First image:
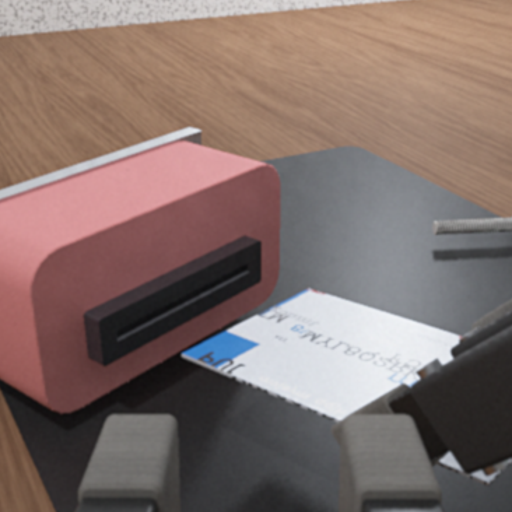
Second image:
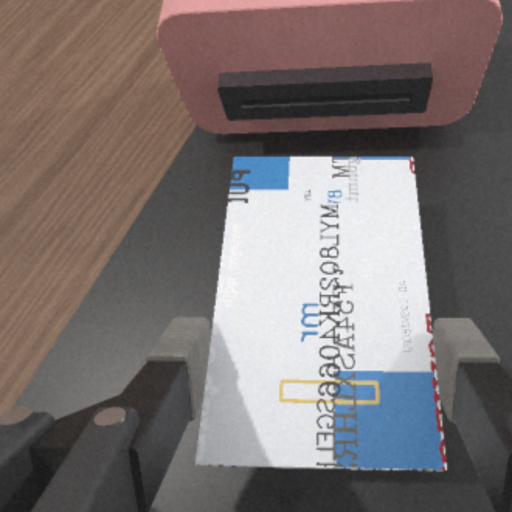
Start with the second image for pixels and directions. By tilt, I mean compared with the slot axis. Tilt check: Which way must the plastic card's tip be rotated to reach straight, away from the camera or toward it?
The tip must be rotated 3.0° toward the camera.

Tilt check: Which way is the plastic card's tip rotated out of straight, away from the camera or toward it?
The tip is rotated 3.0° away from the camera.

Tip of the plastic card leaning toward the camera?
No

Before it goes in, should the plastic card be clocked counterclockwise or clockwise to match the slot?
counterclockwise

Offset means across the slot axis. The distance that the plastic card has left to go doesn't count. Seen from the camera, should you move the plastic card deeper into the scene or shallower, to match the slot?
Deeper

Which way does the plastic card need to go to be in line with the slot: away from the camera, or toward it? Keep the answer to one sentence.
It needs to go away from the camera.

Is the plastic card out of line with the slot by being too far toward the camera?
Yes
